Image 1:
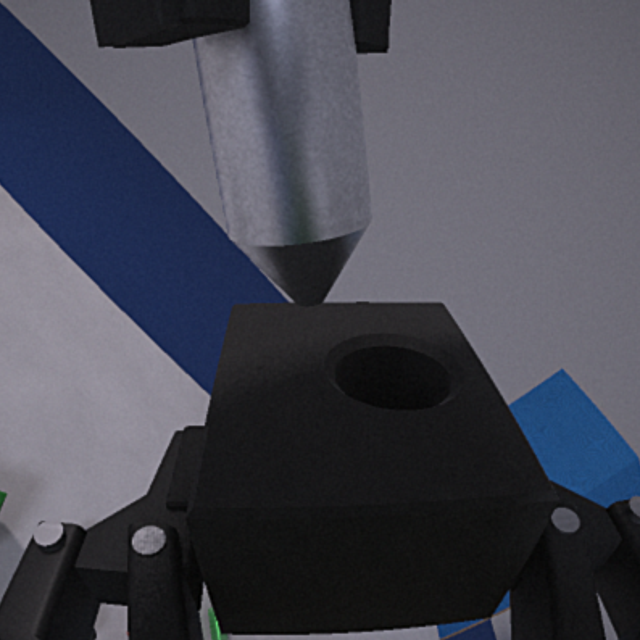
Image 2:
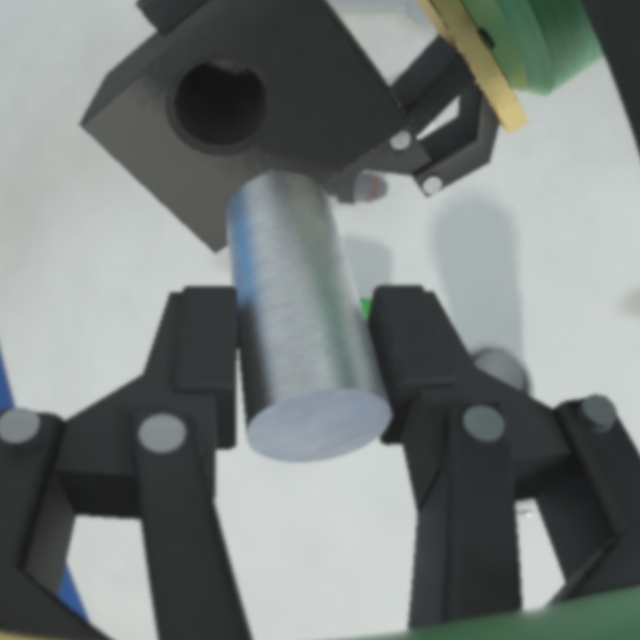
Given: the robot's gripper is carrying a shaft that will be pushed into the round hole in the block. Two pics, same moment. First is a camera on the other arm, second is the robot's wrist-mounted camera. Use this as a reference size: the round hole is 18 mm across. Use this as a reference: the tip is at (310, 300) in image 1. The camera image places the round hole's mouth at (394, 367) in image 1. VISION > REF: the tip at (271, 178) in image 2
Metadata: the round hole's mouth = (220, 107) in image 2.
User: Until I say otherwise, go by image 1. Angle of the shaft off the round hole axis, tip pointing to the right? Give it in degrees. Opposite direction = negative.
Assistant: 7
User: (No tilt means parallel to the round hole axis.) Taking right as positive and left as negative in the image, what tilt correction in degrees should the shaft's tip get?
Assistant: -7°
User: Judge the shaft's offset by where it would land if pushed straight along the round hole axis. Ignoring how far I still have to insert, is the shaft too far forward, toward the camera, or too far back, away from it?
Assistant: It's too far forward.
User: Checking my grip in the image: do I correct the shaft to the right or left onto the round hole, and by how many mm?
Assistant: Right, 12.3 mm
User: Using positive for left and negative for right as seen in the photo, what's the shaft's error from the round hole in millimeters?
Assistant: +12.3 mm
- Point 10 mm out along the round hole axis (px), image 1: (401, 305)
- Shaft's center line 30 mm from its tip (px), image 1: (277, 64)
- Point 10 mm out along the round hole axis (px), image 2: (219, 130)
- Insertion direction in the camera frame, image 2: [-0.01, -0.58, 0.82]
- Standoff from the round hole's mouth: 11.5 mm
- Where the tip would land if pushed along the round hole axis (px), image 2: (268, 148)
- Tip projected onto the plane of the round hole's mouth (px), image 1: (309, 374)
